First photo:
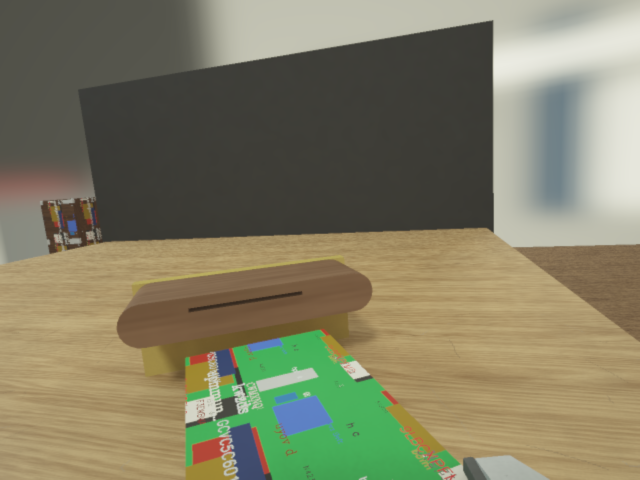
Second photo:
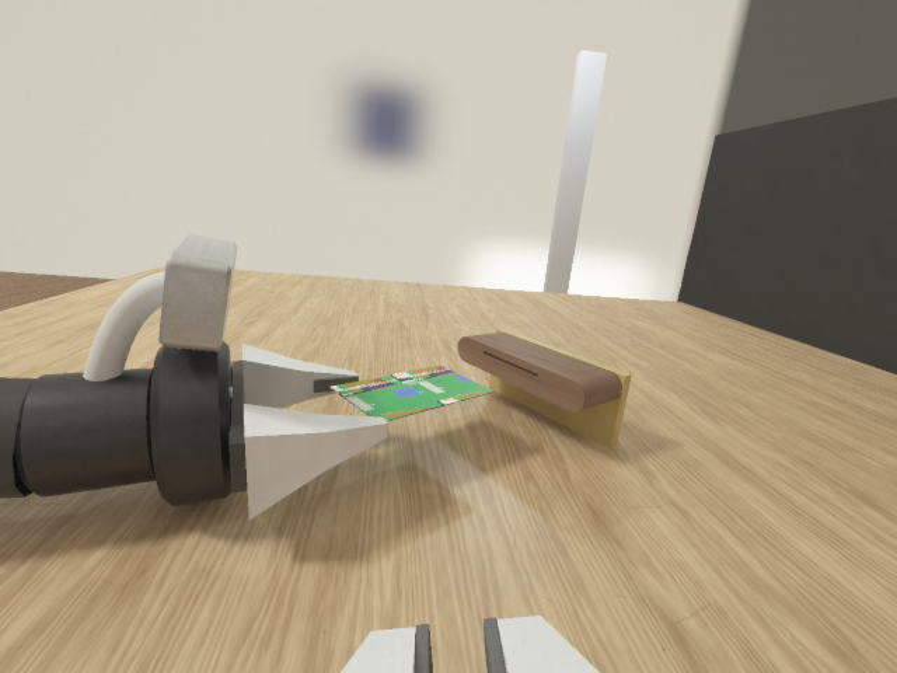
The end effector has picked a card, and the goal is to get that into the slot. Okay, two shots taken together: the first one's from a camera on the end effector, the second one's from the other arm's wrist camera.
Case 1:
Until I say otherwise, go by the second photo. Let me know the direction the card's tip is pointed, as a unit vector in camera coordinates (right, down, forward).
[0.75, -0.11, 0.65]

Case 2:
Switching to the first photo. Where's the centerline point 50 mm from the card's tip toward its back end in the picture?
(293, 415)

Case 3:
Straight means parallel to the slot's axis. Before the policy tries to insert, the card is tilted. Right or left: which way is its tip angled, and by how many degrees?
Left, 3 degrees

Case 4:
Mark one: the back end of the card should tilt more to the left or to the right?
left

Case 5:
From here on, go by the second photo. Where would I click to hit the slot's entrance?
(508, 363)

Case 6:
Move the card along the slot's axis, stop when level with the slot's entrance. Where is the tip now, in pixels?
(507, 369)

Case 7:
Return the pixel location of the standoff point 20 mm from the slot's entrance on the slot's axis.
(488, 366)

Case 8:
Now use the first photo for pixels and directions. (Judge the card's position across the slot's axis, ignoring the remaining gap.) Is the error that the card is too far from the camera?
Yes

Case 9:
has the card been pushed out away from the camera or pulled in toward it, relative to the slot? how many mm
pushed out away from the camera, 5 mm

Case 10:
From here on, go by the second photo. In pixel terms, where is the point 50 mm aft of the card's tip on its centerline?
(405, 391)

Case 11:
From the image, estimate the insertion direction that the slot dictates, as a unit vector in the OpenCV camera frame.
[0.79, -0.09, 0.61]

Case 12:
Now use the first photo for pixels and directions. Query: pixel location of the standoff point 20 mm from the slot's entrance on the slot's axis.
(252, 314)

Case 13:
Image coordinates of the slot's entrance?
(247, 301)

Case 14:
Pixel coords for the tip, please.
(258, 343)

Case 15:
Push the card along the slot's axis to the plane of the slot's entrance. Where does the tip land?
(248, 311)

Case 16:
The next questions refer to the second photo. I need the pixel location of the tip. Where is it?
(465, 377)

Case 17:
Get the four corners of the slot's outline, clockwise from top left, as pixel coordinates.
(484, 351), (537, 373), (537, 376), (483, 353)

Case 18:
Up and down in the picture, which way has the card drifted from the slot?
Down

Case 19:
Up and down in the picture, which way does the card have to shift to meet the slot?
Up
